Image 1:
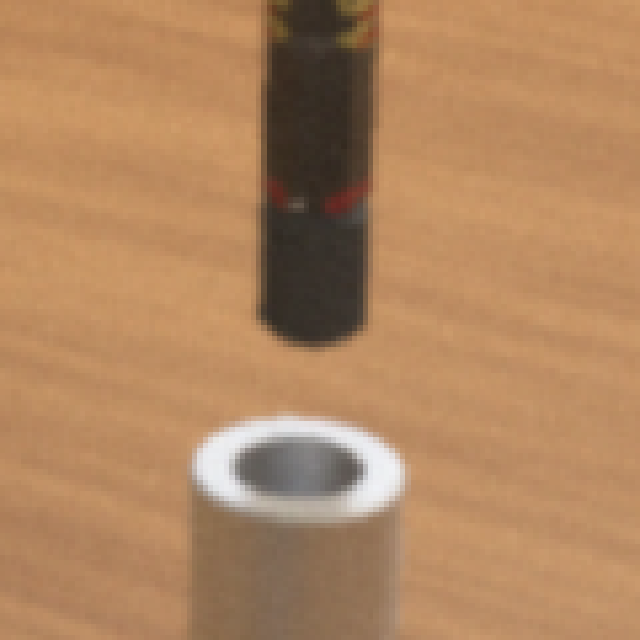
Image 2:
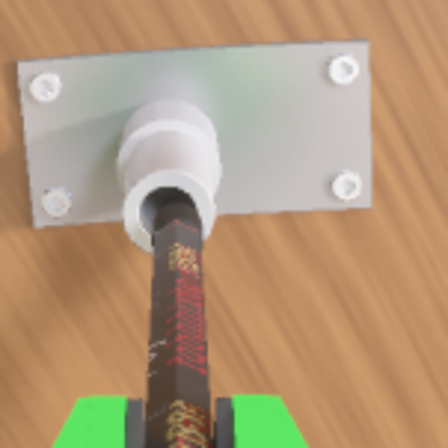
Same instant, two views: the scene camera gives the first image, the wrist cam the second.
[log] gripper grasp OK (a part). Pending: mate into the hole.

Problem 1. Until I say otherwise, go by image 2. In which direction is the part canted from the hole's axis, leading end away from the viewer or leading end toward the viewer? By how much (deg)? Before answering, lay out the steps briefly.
Leading end at [177, 224]
50 mm back along its center line: [178, 339]
If it were straight, that would be at [178, 339]
The difference has a component of 0.0 px toward the viewer
At about 7.64 px/mm, that's 0.0 / 7.64 = 0.0 mm
Its back end leans asin(0.0 / 50) = 0° that way
Answer: 0°

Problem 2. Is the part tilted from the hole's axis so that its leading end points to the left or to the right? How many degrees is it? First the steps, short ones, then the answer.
Leading end at [177, 224]
50 mm back along its center line: [178, 339]
If it were straight, that would be at [178, 339]
The difference has a component of 0.0 px to the right
At about 8.21 px/mm, that's 0.0 / 8.21 = 0.0 mm
Its back end leans asin(0.0 / 50) = 0° that way
Answer: 0°

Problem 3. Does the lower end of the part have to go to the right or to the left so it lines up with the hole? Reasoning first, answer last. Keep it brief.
Leading end at [177, 224], hole at [168, 214]
Gap along the axis ≈ 10.0 mm
Pushed straight in, it lands at [177, 208]
Its miss has a component of 9.3 px to the right
Scale that way ≈ 6.1 px/mm
Offset = 9.3 / 6.1 = 1.5 mm
Answer: left
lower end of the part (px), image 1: [311, 330]
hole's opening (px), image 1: [297, 466]
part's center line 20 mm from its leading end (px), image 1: [319, 68]
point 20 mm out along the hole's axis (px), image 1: [305, 211]
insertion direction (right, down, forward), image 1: [0.02, 0.93, 0.36]
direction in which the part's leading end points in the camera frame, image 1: [0.02, 0.93, 0.36]
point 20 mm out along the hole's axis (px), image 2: [167, 250]
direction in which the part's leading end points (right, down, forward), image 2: [0.02, -0.49, 0.87]
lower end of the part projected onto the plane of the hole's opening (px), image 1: [307, 455]
